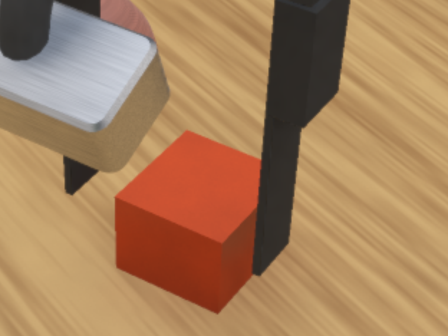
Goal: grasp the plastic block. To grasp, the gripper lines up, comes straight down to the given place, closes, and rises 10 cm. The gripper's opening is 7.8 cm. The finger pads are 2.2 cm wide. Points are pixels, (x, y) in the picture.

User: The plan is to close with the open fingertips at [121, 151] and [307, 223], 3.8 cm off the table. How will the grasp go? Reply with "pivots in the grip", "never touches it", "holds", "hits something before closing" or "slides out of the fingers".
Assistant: never touches it
